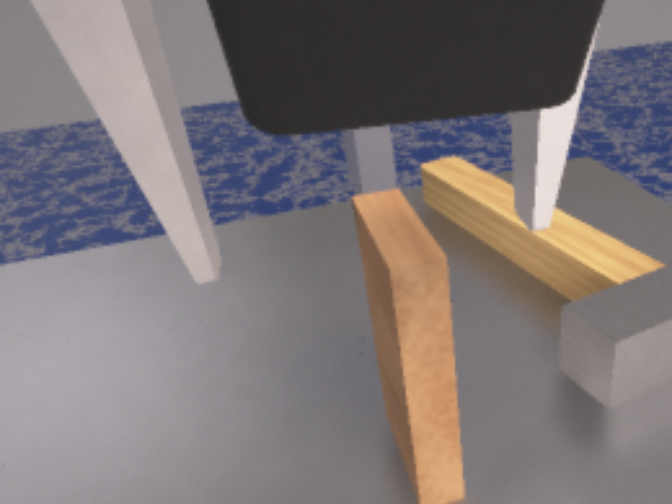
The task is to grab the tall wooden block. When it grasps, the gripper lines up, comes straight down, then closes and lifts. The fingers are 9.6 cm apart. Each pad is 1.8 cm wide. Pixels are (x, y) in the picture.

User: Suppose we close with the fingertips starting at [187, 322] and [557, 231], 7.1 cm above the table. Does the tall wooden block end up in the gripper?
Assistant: Yes
